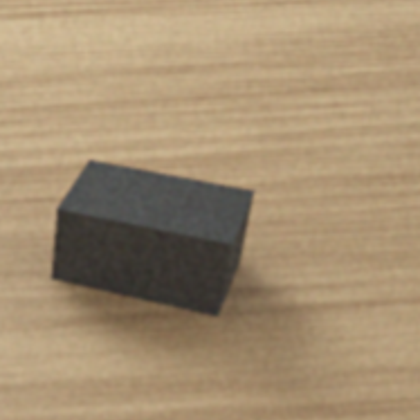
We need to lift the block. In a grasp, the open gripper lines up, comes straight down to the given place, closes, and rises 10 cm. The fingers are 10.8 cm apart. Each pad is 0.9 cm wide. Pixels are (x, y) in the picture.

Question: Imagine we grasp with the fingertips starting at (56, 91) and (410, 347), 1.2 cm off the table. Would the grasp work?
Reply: No.
